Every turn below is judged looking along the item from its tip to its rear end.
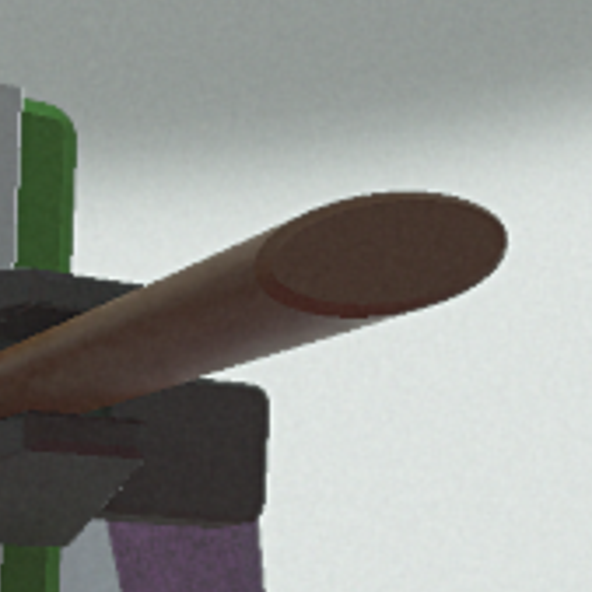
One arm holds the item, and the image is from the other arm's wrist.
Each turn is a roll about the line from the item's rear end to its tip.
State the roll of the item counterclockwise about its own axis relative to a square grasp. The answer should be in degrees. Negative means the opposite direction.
16

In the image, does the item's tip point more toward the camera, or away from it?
Toward
